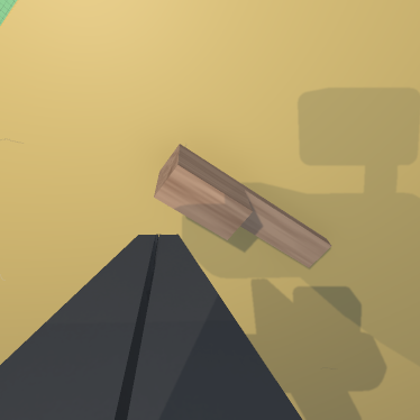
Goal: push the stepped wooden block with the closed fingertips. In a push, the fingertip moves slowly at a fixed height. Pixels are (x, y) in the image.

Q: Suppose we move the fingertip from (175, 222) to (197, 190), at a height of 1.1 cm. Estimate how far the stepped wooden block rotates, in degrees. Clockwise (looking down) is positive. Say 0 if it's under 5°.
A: 14
